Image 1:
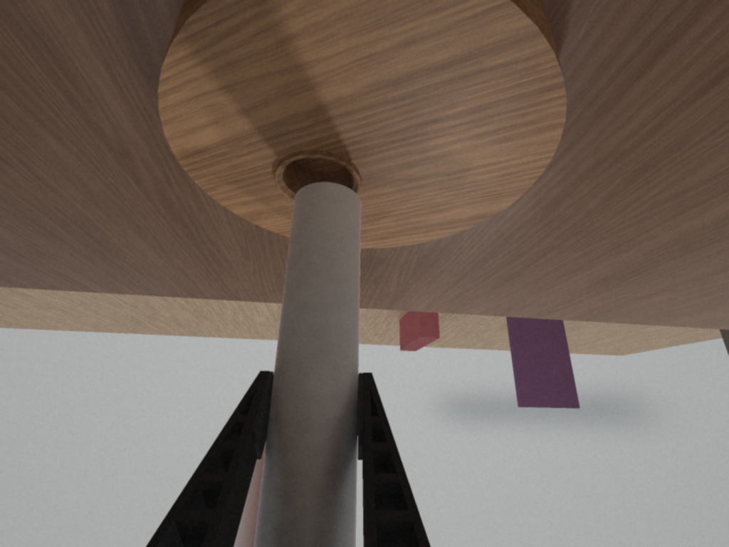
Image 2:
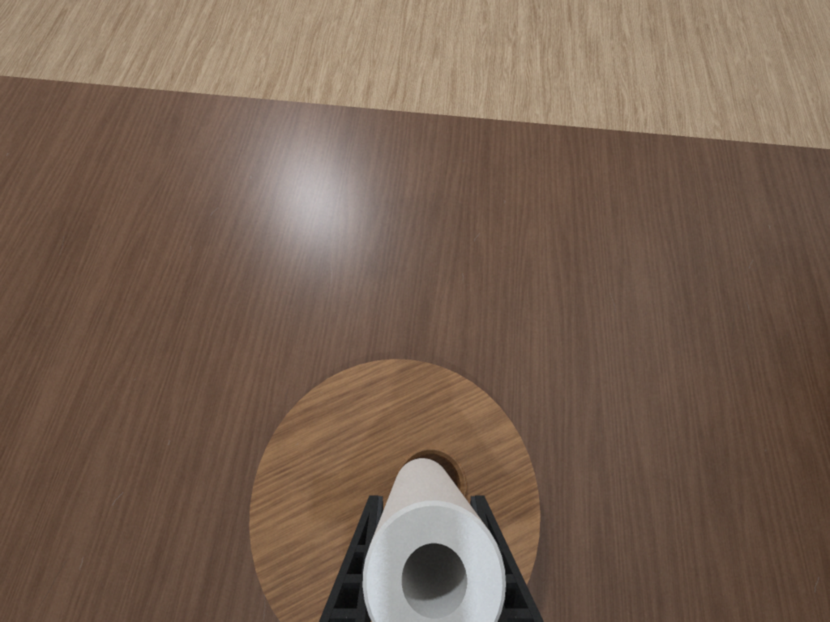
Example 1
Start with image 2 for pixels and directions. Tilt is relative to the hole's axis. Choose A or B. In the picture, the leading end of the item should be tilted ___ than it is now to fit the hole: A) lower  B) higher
A
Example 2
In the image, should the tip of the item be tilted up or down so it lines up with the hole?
down
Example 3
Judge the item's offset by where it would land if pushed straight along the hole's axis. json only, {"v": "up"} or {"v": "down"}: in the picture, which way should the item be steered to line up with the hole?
{"v": "up"}
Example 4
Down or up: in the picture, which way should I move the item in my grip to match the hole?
up
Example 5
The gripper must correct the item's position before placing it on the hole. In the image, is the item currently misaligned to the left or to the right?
To the left
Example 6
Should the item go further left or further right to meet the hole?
right
